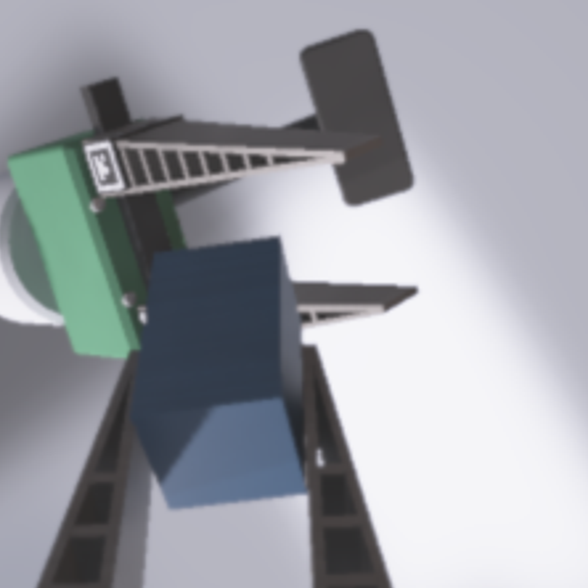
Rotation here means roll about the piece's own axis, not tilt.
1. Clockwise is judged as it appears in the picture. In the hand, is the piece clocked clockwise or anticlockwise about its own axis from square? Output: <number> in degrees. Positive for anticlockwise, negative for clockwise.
8
